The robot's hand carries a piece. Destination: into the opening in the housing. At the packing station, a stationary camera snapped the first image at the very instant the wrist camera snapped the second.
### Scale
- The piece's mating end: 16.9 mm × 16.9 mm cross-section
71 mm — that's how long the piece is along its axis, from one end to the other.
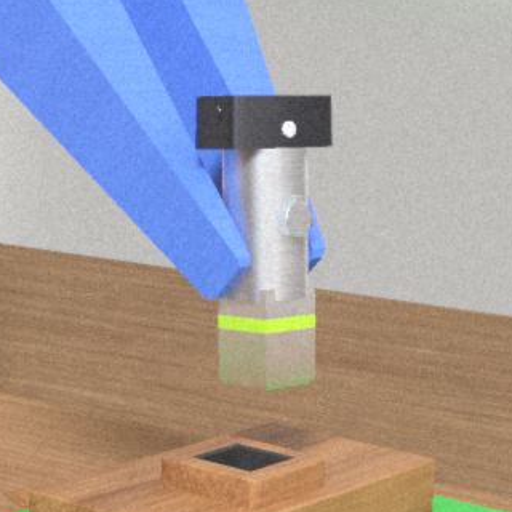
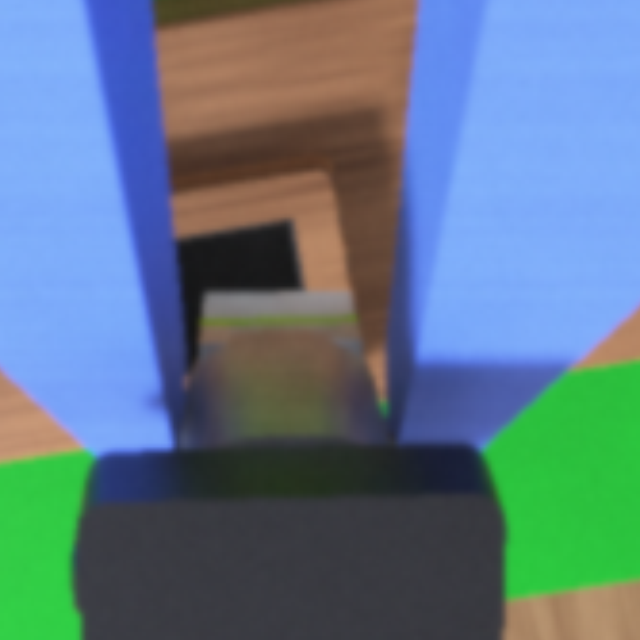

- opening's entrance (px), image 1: (243, 457)
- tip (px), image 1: (267, 383)
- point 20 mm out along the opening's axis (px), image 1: (246, 379)
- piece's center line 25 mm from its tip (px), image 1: (266, 283)
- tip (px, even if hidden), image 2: (278, 357)
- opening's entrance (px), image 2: (234, 298)
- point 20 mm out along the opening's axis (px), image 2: (230, 351)
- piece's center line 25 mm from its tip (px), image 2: (282, 419)
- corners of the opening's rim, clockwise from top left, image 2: (154, 246), (289, 223), (311, 350), (181, 371)
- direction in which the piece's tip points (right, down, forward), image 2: [-0.02, -0.29, 0.96]
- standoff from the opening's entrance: 0.0184 m
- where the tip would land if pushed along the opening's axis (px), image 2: (278, 309)
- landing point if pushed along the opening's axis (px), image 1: (264, 454)
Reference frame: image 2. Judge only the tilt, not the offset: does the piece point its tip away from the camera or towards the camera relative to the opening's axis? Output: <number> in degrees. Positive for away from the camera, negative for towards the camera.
5.1
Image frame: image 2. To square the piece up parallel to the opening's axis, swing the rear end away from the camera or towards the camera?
away
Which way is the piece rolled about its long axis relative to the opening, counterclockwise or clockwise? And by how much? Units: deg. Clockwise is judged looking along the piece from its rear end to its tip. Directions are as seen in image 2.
8.9° clockwise
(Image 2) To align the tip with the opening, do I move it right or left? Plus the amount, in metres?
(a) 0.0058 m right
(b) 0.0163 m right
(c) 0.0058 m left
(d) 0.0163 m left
c
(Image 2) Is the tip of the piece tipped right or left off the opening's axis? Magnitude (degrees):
0.7° left
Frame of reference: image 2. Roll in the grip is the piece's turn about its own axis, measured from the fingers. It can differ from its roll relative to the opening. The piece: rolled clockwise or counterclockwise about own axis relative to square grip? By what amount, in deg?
1.0° counterclockwise
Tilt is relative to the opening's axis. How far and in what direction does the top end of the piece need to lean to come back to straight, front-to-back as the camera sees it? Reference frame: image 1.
4.3° toward the camera
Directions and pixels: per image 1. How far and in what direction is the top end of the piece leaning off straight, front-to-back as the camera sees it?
4.3° away from the camera
